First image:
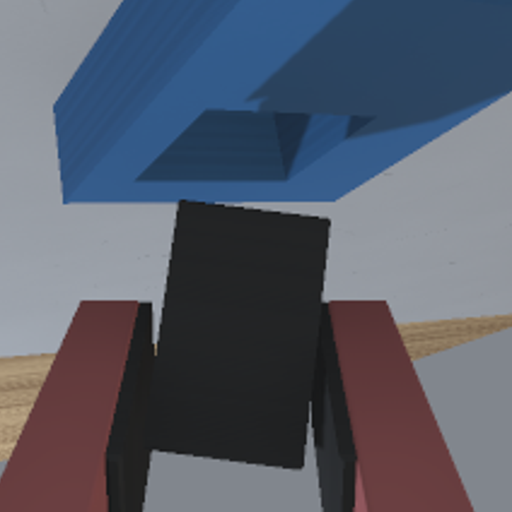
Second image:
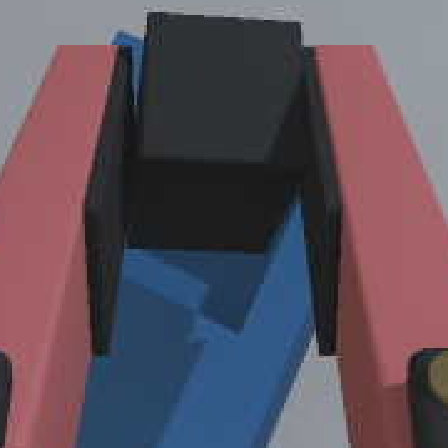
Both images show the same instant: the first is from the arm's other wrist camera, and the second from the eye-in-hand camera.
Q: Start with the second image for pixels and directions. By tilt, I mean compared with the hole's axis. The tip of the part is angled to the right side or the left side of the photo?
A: It is angled to the left side.
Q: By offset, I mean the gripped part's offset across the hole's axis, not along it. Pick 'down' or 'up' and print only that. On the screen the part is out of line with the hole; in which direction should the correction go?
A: down
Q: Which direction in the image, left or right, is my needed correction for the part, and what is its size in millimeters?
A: Left, 1.1 mm
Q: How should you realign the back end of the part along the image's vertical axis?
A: Tilt it down
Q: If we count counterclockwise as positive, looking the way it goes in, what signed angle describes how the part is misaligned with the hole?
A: 27°
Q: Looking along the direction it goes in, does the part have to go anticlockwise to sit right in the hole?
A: No
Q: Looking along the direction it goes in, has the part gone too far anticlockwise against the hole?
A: Yes
